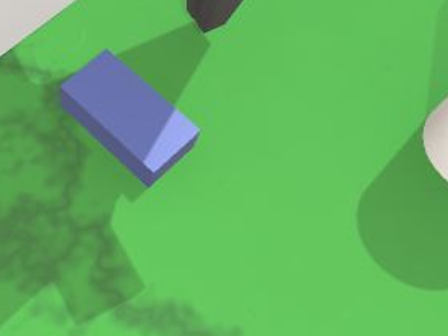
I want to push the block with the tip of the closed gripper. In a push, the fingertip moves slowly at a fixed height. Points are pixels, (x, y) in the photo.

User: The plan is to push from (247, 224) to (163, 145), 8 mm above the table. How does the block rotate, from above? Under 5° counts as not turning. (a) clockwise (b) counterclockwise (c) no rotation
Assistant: c
